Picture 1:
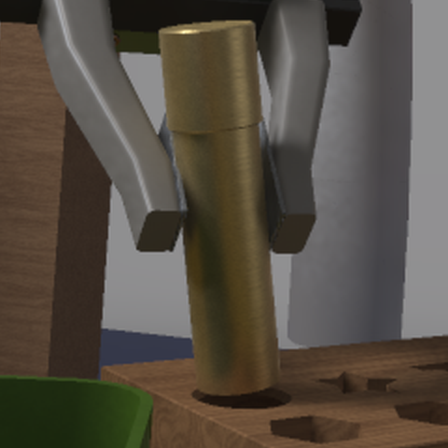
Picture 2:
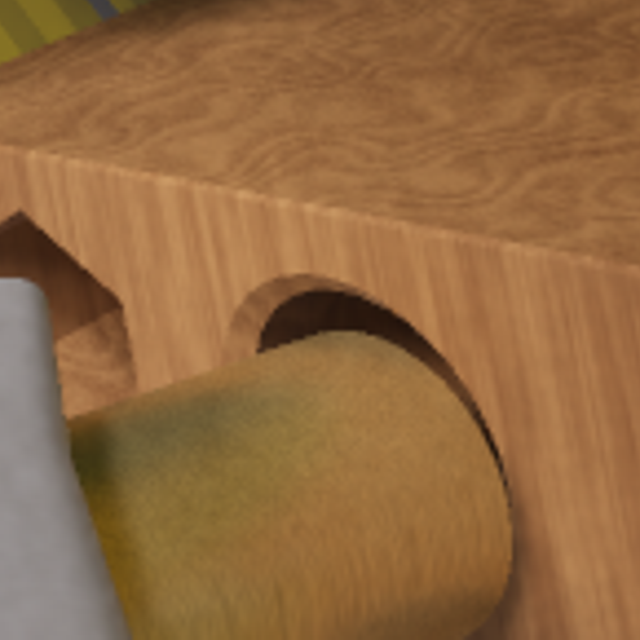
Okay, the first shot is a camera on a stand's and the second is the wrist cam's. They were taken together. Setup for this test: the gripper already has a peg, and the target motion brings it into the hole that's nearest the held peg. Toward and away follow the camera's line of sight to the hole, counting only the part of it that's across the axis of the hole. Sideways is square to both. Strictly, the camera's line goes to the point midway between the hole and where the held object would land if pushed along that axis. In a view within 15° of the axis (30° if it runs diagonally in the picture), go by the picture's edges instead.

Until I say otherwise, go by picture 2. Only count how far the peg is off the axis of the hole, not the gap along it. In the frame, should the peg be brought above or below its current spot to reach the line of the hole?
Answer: Above
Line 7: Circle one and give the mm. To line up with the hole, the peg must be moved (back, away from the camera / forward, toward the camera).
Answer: Back, away from the camera, 2.2 mm
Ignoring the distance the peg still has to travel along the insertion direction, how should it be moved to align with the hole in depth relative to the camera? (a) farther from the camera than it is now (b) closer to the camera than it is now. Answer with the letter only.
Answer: a
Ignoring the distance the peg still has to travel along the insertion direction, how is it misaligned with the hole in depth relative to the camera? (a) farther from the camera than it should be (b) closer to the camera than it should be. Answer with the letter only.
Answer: b
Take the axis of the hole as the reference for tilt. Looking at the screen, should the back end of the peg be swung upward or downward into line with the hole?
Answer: downward
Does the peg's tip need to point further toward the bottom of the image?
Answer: No
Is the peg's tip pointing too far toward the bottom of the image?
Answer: Yes
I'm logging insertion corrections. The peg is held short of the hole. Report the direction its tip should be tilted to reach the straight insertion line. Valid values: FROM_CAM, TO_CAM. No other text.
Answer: TO_CAM
